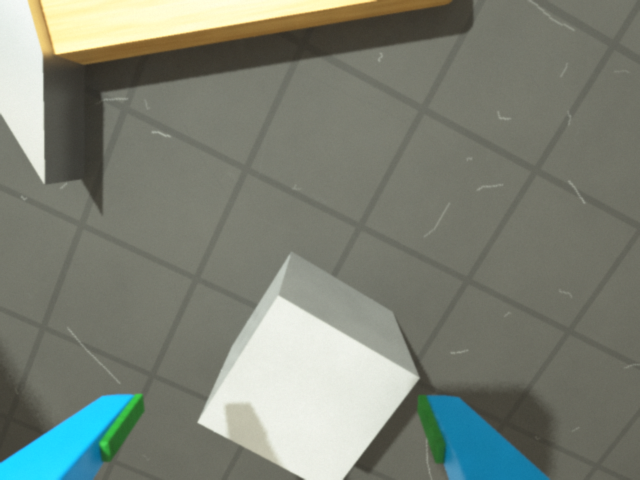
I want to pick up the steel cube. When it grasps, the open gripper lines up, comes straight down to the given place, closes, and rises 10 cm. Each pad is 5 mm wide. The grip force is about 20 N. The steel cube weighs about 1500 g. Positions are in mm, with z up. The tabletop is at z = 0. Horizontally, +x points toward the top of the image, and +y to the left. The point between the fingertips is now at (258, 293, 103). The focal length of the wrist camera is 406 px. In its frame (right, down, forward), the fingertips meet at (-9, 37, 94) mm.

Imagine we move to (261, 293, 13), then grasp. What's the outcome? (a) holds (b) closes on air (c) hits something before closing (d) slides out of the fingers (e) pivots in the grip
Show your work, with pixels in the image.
Open fingertips: (228, 270) and (370, 270)
Their height above the table: 13 mm
Way in: clear.
The fingers overlap it by 44 mm from their tips.
They meet a corner or a slope.
That's too steep for friction to hold.
Answer: d

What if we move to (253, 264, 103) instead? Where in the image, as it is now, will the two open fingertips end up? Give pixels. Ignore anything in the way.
(266, 419) and (538, 420)

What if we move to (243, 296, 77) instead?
(174, 393) and (383, 393)

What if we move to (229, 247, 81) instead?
(338, 442) and (550, 443)
